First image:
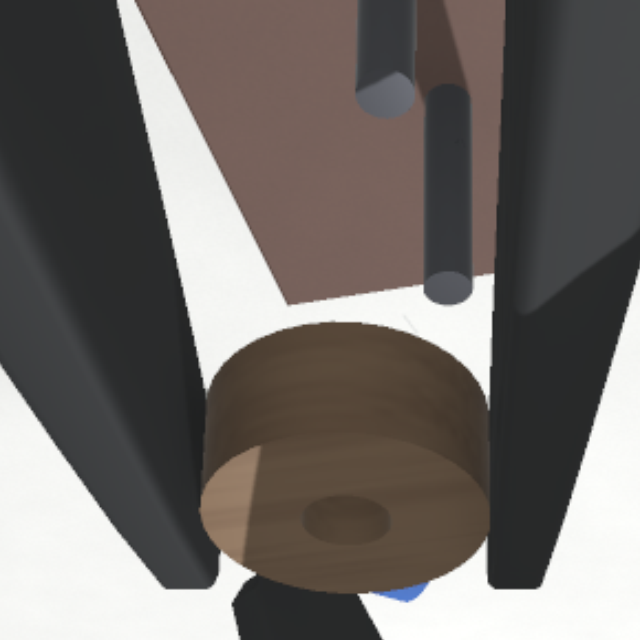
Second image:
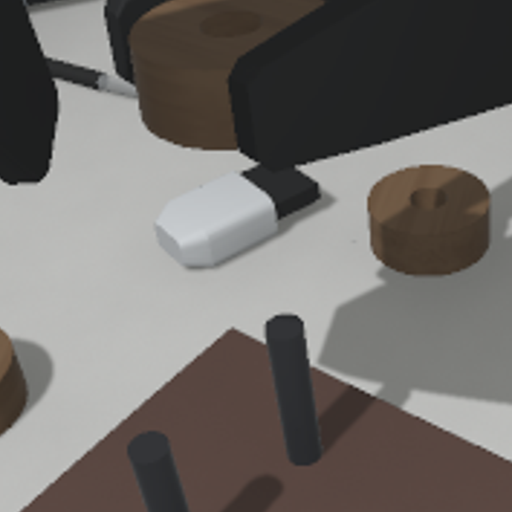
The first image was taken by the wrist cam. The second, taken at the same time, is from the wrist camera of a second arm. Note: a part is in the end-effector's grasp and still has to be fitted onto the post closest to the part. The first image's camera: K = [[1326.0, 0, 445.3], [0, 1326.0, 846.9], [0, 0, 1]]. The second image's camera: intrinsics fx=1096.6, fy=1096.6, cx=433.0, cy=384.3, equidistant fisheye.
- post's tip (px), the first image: [385, 94]
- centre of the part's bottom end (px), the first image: [348, 417]
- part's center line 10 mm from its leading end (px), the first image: [347, 499]
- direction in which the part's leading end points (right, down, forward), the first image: [-0.01, -0.95, 0.32]
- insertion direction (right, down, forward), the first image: [0.00, -0.96, 0.28]
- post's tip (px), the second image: [283, 326]
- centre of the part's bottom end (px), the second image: [239, 100]
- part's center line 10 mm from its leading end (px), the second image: [232, 39]
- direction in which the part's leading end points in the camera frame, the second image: [0.00, 0.73, 0.68]
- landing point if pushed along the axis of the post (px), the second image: [273, 317]
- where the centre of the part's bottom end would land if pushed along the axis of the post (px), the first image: [356, 93]
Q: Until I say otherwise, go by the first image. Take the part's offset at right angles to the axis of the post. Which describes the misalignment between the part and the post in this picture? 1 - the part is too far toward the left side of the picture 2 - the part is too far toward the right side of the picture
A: 1
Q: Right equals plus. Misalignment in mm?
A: -3 mm
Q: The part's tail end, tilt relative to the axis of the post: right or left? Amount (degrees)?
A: 0.2° right
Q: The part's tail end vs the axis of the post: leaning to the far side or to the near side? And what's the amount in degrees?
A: 2.3° to the near side
